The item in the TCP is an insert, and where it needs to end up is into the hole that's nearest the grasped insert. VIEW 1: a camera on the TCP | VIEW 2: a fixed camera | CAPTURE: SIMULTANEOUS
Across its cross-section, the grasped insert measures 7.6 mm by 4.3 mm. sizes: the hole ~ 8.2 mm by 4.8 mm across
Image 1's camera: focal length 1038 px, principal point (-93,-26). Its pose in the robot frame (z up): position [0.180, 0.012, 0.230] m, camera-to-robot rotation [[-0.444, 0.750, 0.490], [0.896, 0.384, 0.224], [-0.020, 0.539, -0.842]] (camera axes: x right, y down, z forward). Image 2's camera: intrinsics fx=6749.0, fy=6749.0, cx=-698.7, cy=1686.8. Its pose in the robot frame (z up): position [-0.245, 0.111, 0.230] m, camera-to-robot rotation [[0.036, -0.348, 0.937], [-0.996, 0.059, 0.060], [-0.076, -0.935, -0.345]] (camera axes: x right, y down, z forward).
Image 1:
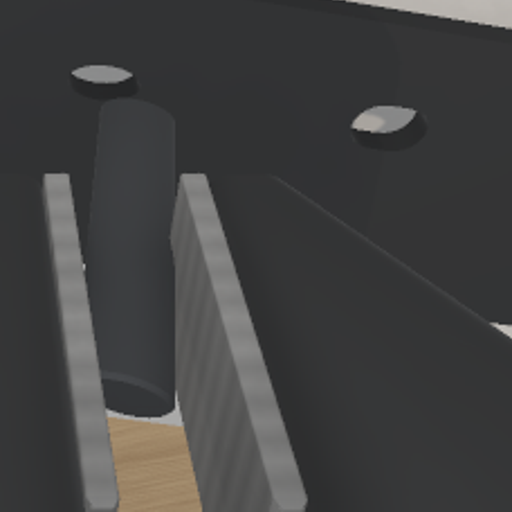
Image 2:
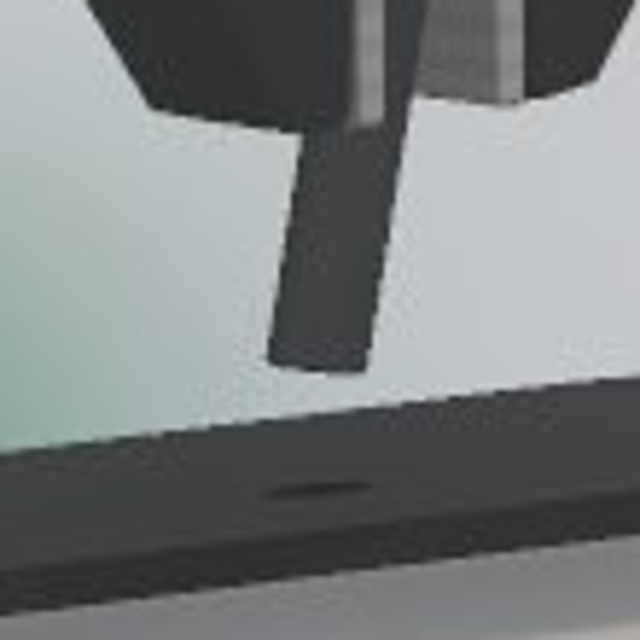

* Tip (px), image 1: (137,114)
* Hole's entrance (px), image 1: (103,83)
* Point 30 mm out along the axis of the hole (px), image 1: (151,300)
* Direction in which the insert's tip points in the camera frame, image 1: [0.22, -0.50, 0.84]
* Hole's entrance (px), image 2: (316,489)
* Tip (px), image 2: (315,370)
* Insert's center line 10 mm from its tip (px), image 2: (339,225)
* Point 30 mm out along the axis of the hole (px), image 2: (306,59)
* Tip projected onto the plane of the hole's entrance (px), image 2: (318,499)
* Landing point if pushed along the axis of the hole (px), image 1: (124,60)
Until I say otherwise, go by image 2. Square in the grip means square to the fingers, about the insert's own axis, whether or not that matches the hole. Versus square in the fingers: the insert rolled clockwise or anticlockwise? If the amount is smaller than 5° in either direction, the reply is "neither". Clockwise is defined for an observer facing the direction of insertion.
Clockwise
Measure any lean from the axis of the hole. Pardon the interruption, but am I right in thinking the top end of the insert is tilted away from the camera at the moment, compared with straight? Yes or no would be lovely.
Yes
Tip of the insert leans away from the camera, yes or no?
No
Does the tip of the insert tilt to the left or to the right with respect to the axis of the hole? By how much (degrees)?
Left, 11°
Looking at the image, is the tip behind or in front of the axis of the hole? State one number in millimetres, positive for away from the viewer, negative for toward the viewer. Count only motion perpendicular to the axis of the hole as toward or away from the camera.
-3.7
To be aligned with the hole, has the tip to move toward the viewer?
No
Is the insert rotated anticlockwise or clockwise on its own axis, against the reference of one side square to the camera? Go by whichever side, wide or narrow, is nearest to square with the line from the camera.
Anticlockwise
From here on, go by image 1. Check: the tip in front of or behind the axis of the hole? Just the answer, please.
In front
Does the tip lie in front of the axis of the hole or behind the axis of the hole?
In front
